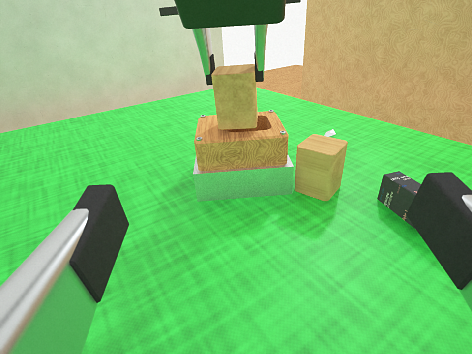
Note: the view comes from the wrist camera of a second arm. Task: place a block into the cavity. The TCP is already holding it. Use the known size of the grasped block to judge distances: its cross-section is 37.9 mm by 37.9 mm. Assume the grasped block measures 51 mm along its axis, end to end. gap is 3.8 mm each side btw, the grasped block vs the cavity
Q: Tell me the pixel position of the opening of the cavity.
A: (247, 123)

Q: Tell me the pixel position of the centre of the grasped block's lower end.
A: (238, 122)

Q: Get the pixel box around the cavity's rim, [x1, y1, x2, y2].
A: [225, 114, 273, 132]

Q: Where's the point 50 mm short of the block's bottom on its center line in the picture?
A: (234, 70)

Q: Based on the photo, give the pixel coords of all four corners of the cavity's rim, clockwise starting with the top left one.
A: (225, 117), (266, 114), (273, 129), (226, 132)

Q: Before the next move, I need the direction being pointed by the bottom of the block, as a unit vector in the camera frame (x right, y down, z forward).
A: [0.08, 0.84, 0.53]

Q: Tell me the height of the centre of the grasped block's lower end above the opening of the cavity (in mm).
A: 5 mm

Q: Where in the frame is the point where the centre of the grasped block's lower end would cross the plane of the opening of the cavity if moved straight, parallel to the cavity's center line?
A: (238, 126)

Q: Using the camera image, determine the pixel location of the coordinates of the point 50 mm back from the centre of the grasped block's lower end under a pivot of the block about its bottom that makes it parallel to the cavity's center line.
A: (235, 70)

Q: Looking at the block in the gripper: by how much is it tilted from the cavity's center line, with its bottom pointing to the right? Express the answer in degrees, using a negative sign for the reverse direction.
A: 2

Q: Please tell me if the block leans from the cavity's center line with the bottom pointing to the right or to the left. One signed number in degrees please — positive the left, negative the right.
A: -2

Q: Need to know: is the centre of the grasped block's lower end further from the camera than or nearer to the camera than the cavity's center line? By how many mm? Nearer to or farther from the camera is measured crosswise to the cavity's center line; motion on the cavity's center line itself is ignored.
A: Hard to tell from this view: somewhere between 11 mm nearer and 2 mm further. I'd look again from closer, or from another side.

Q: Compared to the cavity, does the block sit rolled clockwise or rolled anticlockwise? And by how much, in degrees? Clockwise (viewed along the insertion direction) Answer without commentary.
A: clockwise, 8°

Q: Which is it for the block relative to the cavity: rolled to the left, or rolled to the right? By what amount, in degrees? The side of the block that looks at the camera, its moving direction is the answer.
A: left, 8°
